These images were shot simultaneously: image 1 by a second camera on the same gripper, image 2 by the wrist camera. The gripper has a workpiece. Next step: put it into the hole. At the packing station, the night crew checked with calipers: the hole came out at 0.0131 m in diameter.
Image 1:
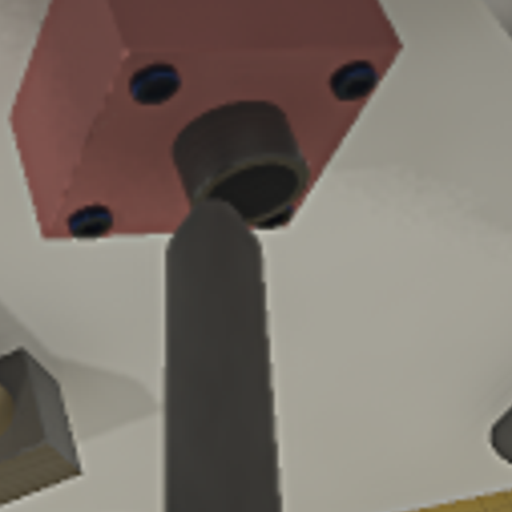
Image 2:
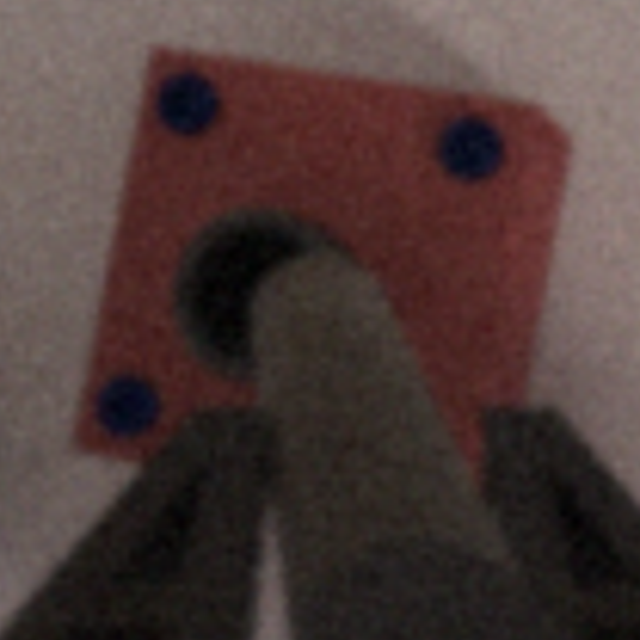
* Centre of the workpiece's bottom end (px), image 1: (212, 217)
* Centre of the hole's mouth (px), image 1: (251, 193)
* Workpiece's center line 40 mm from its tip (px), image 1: (220, 462)
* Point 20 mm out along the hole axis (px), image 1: (304, 324)
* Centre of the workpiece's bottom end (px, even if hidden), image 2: (315, 307)
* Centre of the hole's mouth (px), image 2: (254, 293)
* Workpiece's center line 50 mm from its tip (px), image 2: (361, 465)
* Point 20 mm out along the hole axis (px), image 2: (181, 275)
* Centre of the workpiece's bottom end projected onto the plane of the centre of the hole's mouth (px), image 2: (326, 309)
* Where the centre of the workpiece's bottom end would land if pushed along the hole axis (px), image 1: (204, 194)
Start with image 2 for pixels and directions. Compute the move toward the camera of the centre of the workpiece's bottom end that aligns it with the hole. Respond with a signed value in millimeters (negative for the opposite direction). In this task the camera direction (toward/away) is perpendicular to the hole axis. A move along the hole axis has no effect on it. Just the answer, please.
-7
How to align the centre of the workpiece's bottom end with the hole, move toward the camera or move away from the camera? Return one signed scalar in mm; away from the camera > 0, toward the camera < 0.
7
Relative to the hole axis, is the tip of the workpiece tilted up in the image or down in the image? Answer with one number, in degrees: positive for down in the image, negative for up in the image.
-10.5
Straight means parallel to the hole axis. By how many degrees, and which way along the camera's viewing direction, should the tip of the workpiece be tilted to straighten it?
22.4° toward the camera
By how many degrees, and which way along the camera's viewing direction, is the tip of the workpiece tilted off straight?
22.4° away from the camera
